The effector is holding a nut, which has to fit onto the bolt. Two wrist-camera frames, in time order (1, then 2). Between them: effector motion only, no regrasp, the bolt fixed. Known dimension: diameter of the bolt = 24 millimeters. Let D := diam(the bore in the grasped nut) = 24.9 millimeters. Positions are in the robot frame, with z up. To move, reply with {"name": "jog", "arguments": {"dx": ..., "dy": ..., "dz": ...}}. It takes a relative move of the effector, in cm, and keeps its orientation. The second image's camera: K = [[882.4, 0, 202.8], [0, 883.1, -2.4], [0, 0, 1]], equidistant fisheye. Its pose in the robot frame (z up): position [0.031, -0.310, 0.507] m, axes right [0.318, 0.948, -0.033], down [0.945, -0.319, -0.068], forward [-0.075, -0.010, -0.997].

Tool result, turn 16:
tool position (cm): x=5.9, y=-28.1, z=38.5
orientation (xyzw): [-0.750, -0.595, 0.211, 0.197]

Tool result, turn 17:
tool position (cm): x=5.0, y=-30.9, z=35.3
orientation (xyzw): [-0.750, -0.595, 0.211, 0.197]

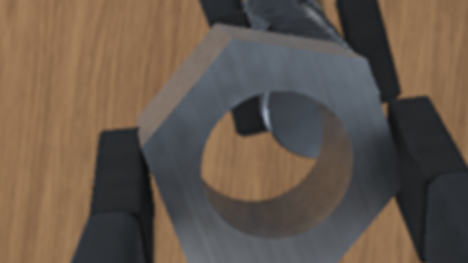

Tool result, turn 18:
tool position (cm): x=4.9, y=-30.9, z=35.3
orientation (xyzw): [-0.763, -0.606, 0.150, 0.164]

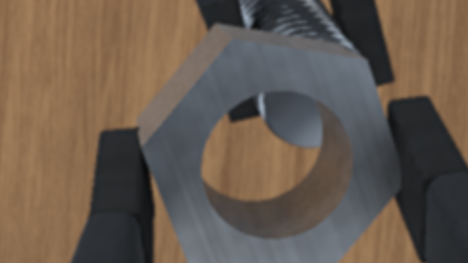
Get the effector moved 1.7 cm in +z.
{"name": "jog", "arguments": {"dx": 0.0, "dy": 0.0, "dz": 1.7}}
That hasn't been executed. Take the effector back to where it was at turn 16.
{"name": "jog", "arguments": {"dx": 1.0, "dy": 2.8, "dz": 3.2}}
